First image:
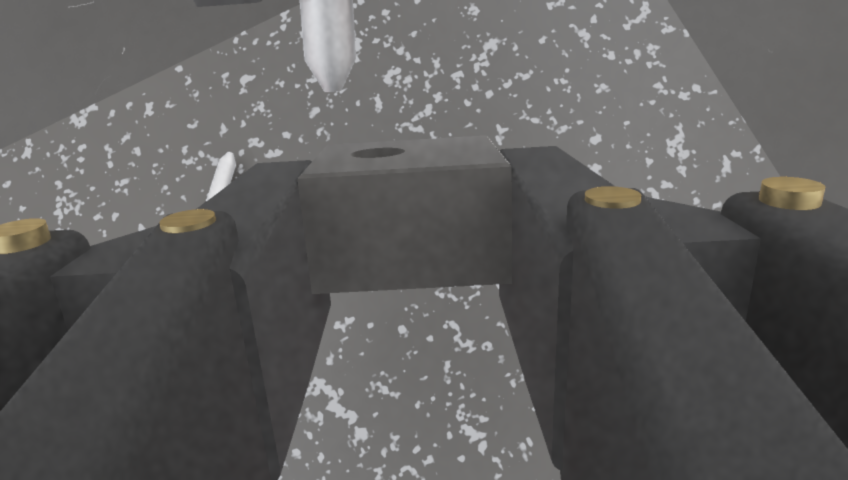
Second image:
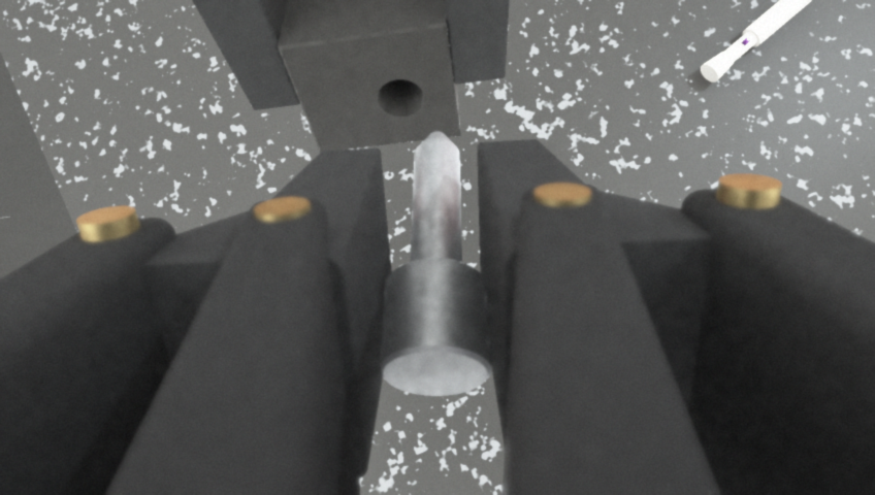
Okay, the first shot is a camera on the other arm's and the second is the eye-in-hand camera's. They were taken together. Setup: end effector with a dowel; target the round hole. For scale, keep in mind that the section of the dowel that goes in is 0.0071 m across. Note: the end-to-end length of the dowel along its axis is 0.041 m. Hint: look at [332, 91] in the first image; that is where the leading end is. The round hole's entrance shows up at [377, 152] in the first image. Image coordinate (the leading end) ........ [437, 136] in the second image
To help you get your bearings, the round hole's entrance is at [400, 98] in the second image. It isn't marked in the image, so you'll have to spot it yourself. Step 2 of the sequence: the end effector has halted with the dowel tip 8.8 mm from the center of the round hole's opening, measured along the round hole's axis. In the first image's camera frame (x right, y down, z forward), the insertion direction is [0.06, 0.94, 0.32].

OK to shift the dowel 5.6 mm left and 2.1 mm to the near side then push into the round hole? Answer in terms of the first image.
Not yet. That move goes the wrong way. Shift the dowel 5.6 mm right and 2.1 mm to the near side. Then slide it straight in.
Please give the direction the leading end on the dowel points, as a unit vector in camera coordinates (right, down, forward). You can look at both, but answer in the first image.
[0.03, 0.94, 0.33]
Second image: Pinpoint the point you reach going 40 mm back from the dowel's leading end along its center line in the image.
[435, 366]
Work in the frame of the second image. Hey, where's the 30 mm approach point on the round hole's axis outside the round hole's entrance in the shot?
[398, 239]
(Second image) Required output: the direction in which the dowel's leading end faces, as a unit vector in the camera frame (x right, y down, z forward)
[0.02, -0.80, 0.60]
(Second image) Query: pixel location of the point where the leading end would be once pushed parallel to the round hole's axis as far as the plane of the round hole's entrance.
[435, 101]
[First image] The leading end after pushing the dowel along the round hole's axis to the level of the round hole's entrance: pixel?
[339, 153]
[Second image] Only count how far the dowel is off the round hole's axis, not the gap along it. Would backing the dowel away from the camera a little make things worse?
Yes
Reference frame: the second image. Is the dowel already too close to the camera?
No
